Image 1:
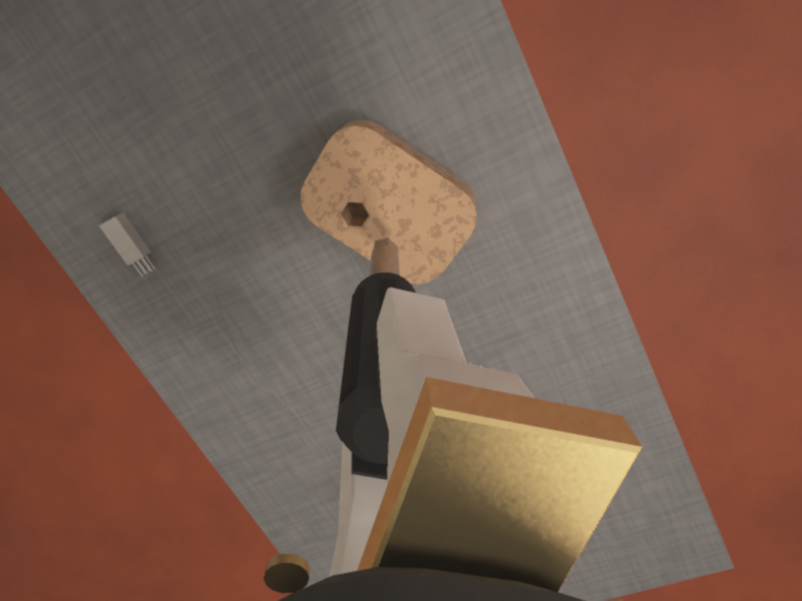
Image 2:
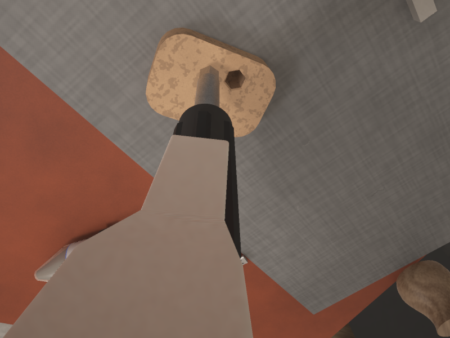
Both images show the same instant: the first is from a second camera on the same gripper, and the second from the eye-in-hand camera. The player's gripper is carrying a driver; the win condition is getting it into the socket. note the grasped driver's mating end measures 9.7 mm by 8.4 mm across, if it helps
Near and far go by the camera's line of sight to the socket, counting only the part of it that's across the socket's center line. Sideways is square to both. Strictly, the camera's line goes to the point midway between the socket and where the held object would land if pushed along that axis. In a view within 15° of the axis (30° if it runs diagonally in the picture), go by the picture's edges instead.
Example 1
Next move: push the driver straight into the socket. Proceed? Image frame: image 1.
Not yet. Tilt the driver's tail end 6° to the left and 5° further from the camera, pivoting on its leading end. Roll it 17° clockwise, as seen from its tail end. Shift the driver 14.9 mm to the left and 3.1 mm nearer to the camera. Then guide it straight in.
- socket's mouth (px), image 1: (354, 215)
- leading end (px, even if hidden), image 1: (384, 249)
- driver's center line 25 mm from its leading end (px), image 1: (384, 274)
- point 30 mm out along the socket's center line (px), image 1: (338, 242)
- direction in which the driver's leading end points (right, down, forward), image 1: [-0.03, -0.40, 0.92]
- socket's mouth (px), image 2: (235, 80)
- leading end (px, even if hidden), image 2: (209, 75)
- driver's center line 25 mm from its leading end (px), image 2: (207, 99)
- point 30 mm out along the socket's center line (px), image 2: (246, 104)
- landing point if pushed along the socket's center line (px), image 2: (207, 67)
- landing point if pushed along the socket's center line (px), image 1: (388, 239)
